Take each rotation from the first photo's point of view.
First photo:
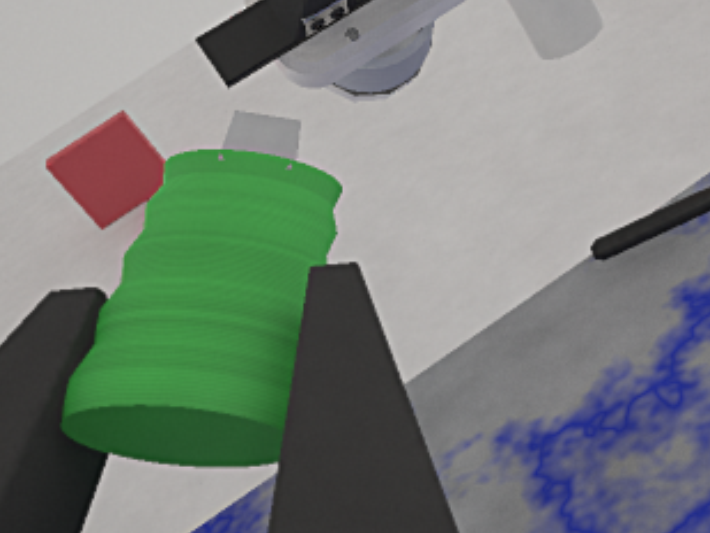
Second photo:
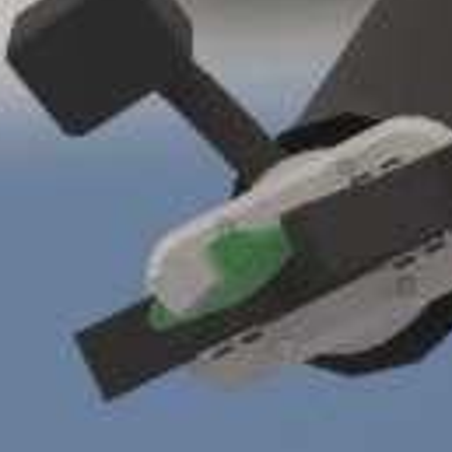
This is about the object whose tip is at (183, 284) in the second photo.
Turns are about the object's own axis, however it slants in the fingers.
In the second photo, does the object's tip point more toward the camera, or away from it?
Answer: Toward
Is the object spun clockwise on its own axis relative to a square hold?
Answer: Yes
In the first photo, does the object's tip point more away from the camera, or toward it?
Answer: Away
